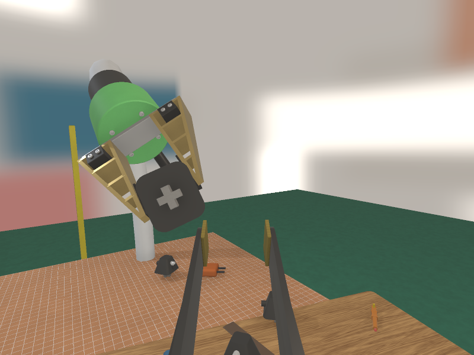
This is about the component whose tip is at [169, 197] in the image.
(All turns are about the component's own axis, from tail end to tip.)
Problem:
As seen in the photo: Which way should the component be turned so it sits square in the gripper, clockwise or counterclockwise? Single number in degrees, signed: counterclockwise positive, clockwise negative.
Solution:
10
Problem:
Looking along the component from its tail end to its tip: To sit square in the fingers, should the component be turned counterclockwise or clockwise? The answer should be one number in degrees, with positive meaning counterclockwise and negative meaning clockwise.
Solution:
-10
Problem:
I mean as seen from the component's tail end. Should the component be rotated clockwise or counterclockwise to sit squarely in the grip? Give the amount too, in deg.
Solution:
clockwise, 10 degrees
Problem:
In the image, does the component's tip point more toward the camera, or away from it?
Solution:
toward
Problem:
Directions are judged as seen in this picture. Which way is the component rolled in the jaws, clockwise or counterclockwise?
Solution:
clockwise
